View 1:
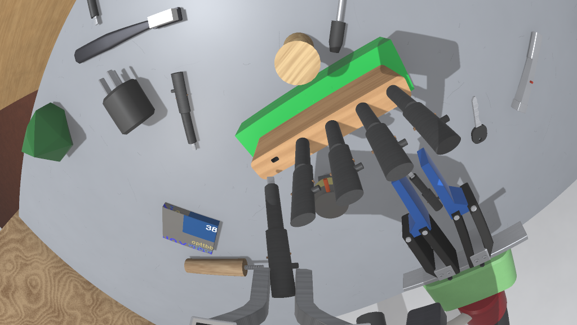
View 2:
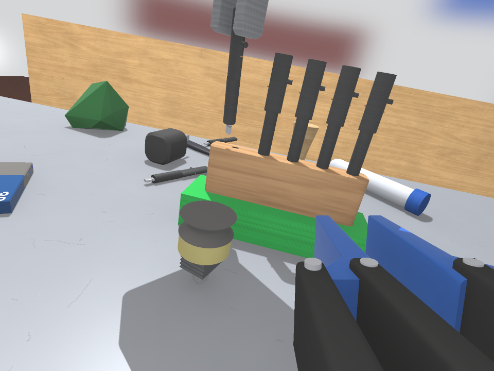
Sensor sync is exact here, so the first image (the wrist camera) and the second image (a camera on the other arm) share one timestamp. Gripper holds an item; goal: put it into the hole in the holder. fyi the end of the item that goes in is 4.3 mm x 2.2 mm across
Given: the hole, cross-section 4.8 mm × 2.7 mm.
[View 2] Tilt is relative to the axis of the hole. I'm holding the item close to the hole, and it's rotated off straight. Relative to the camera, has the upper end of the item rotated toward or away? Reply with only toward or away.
toward

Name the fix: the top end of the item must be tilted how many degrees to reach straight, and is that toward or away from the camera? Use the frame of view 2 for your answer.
16 degrees away from the camera

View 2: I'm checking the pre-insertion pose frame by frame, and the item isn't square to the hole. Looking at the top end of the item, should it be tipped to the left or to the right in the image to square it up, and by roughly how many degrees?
To the right, about 2°

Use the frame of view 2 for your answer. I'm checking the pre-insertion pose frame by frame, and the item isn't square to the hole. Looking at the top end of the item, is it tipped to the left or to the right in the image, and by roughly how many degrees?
To the left, about 2°

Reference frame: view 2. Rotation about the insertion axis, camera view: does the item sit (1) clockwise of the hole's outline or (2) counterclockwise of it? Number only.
1

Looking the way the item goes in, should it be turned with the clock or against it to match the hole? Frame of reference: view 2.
Against it

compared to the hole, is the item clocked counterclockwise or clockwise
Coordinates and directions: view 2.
clockwise

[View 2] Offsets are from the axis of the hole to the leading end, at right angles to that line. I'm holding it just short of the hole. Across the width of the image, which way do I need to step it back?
To the right.

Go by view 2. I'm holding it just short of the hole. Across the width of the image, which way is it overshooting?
To the left.

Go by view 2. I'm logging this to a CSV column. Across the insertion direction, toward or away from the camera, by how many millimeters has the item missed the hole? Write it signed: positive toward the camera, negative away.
3
